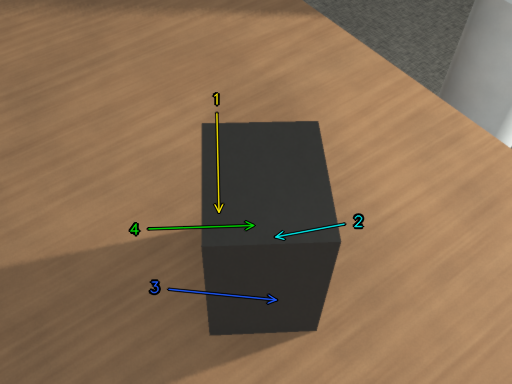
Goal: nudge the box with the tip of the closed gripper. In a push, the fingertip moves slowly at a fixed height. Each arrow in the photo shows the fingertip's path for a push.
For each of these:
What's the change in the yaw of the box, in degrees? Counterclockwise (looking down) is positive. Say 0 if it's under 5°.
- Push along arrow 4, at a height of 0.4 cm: -46
